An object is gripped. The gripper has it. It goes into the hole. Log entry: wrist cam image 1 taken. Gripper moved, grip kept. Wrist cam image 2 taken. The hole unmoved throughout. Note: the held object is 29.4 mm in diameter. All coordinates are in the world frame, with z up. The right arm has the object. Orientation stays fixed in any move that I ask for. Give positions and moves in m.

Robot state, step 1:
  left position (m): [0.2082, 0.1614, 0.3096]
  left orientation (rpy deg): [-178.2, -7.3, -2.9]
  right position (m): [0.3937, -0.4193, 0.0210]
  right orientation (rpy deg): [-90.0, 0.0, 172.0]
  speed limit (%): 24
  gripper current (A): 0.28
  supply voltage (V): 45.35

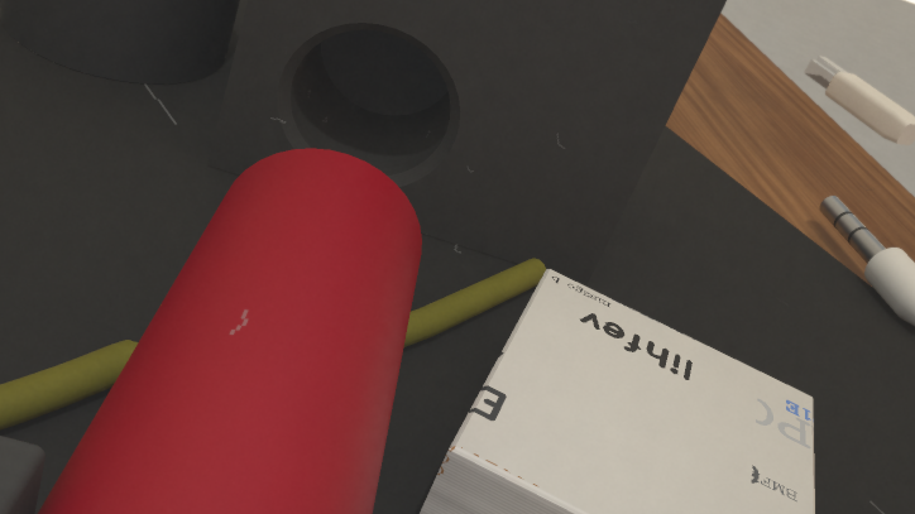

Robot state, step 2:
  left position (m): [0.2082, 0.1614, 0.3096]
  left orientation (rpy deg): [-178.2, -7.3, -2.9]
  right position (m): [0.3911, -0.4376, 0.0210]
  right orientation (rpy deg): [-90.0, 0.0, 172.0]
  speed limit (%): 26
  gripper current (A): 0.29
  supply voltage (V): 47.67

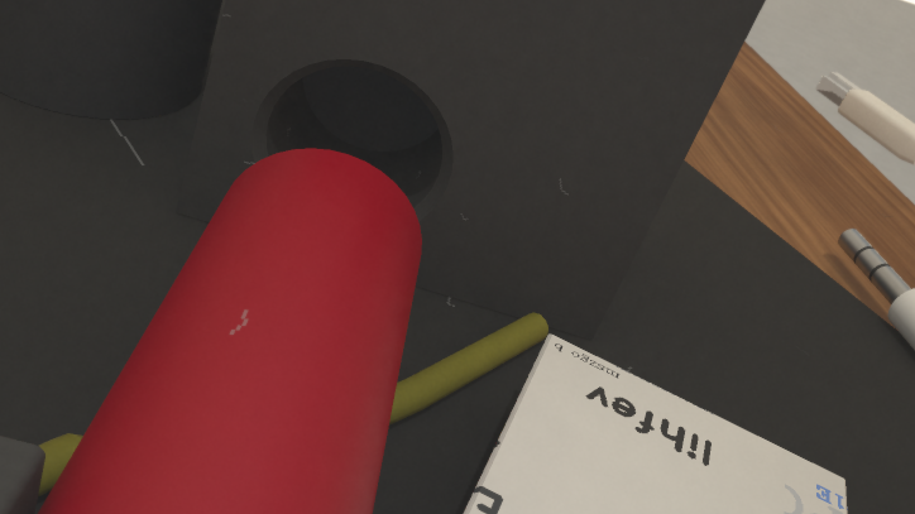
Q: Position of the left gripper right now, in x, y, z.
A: [0.2082, 0.1614, 0.3096]
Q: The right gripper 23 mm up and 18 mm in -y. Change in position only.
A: [0.0000, -0.0180, 0.0230]
